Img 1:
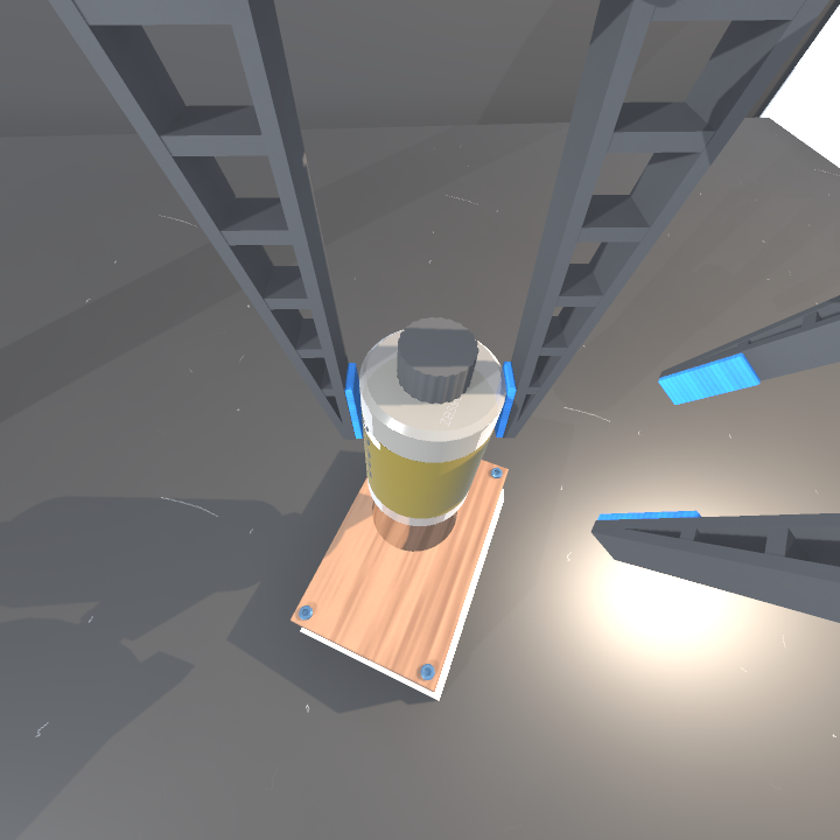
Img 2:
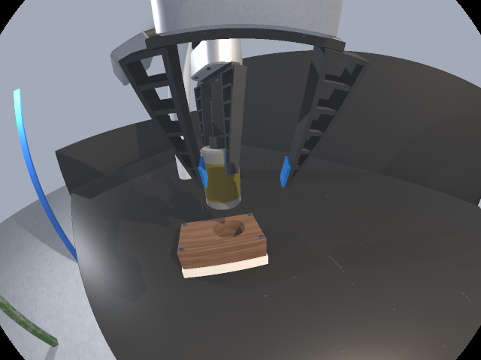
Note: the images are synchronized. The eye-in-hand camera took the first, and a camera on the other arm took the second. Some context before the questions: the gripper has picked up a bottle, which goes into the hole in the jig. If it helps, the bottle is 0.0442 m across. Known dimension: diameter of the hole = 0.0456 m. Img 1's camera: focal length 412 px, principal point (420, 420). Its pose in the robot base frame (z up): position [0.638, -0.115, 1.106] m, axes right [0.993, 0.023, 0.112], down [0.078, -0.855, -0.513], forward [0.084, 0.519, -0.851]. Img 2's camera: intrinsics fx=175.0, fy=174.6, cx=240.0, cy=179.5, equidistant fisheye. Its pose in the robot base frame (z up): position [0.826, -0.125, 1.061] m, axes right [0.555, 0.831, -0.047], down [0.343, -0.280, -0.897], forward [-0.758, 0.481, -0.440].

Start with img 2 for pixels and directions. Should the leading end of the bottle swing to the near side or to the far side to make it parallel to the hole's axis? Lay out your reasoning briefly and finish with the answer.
If it were straight, the bottle would be seen about 64° from end-on
It's seen about 61° from end-on
Its back end leans 64 - 61 = 3° to the near side, so its leading end points to the far side
Final answer: near side
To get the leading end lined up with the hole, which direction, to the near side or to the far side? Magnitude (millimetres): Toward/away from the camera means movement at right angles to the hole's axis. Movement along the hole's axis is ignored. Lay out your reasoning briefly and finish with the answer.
Img 2: leading end at (223, 201), hole at (229, 228)
Img 1: leading end at (418, 478), hole at (414, 508)
Let g be the gap along the axis, d the offset away from img 2's camera, and s the offset to the right in img 2
s ≈ -2.7 mm
In img 2 it looks 34.8 mm out along the axis: 0.83 g + 0.56 d = 34.8
In img 1 it looks 2.2 mm across the axis (right is positive): -0.87 d + 0.49 s = 2.2
Solving: g = 44.7 mm, d = -4.0 mm
Final answer: far side, 4.0 mm
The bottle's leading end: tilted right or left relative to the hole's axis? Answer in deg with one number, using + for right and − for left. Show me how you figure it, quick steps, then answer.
Leading end at (223, 201)
50 mm back along its center line: (220, 164)
If it were straight, that would be at (219, 163)
The difference has a component of 1.3 px right
At about 0.84 px/mm, that's 1.3 / 0.84 = 1.5 mm
Its back end leans asin(1.5 / 50) = 2° that way, so its leading end points left
Final answer: -2
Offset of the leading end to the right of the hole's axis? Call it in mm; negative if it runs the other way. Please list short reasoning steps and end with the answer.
Leading end at (223, 201), hole at (229, 228)
Gap along the axis ≈ 44.9 mm
Pushed straight in, it lands at (227, 229)
Its miss has a component of 1.9 px left
Scale that way ≈ 0.71 px/mm
Offset = 1.9 / 0.71 = 2.7 mm
Final answer: -2.7
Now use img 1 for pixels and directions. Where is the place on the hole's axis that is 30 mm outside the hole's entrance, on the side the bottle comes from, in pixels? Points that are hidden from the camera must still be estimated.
(413, 484)
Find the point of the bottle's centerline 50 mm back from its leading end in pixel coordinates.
(428, 414)
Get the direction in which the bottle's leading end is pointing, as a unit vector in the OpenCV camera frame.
[-0.07, 0.56, 0.83]
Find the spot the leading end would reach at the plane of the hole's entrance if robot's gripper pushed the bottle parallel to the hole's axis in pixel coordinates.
(419, 516)
